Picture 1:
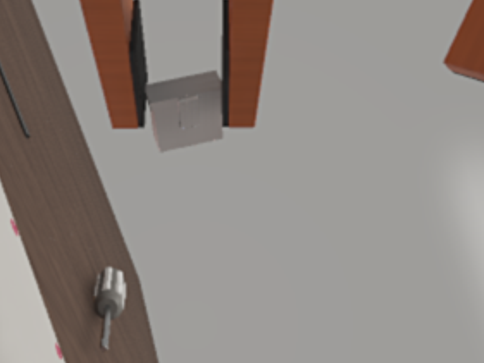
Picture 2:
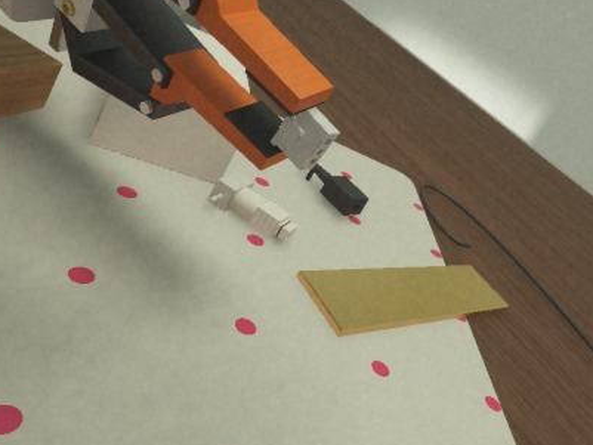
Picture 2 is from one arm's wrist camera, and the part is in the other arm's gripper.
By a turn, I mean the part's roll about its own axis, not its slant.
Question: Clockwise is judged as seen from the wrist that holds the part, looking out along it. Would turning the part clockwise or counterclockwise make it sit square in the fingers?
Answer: clockwise
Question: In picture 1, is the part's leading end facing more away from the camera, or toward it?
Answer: away
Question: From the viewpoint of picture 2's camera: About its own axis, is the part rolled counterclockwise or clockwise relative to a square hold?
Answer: clockwise
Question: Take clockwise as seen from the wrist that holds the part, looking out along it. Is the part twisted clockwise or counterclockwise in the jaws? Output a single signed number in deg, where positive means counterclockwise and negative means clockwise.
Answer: 15
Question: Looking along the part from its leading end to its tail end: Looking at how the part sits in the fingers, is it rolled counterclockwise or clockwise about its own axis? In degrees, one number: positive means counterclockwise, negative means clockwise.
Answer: -15
